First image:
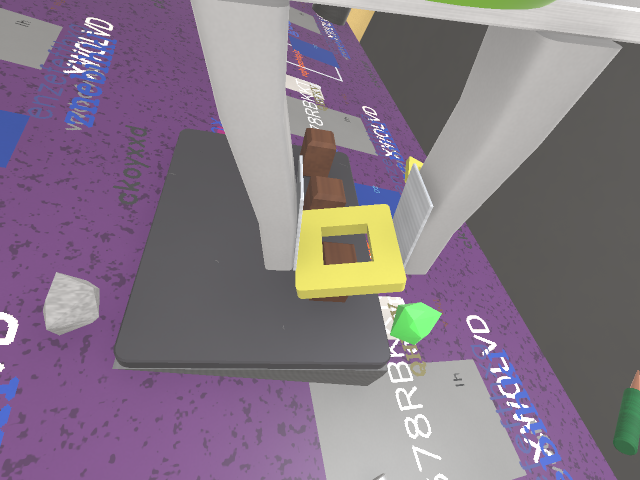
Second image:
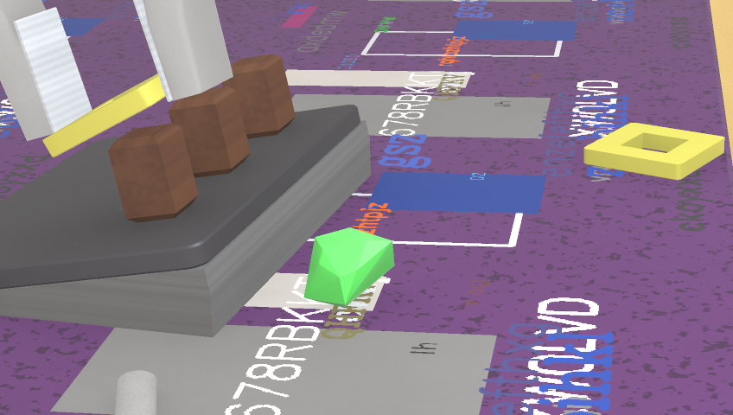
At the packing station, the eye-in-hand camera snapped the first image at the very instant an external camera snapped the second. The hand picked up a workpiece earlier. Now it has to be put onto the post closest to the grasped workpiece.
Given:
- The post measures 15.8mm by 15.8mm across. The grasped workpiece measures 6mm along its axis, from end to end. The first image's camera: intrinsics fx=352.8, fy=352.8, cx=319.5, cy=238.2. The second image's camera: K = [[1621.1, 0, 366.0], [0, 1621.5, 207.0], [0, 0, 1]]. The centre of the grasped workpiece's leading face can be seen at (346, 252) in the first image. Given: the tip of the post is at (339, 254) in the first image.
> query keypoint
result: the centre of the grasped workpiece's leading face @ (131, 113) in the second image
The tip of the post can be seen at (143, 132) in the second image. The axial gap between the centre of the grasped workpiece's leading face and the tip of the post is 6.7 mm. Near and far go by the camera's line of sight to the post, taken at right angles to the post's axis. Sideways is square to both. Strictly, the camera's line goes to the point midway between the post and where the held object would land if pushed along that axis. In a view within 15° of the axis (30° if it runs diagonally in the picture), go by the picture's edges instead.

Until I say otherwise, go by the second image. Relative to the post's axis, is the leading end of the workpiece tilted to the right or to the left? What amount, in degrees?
15° right
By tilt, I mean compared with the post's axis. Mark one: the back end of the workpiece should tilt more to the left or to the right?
right
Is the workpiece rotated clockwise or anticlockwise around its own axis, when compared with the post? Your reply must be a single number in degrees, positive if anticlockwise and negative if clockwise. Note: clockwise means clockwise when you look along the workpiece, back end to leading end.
-2
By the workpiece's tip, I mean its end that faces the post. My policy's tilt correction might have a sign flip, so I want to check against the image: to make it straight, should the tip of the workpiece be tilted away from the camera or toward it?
The tip should be tilted away from the camera.
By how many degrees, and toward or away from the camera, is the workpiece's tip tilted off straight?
8 degrees, toward the camera.
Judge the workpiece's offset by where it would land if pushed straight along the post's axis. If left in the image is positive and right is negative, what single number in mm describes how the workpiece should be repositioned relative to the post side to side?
-2 mm
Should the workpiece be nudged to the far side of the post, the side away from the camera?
Yes
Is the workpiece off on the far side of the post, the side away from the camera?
No
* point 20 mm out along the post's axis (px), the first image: (355, 220)
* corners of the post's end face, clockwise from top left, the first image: (323, 241), (351, 244), (355, 268), (326, 265)
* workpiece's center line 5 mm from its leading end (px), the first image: (346, 244)
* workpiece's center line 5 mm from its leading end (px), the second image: (122, 97)
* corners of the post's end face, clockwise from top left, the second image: (115, 140), (133, 128), (170, 123), (153, 135)
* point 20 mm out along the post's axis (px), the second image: (125, 63)
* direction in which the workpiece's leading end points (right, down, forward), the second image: [0.48, 0.86, 0.16]
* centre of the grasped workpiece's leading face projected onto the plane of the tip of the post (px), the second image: (137, 136)
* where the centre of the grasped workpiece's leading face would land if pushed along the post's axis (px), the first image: (341, 263)
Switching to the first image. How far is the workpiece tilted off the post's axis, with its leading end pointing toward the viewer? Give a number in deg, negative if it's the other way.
-8
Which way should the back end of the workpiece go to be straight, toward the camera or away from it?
Away from the camera, by 8°.
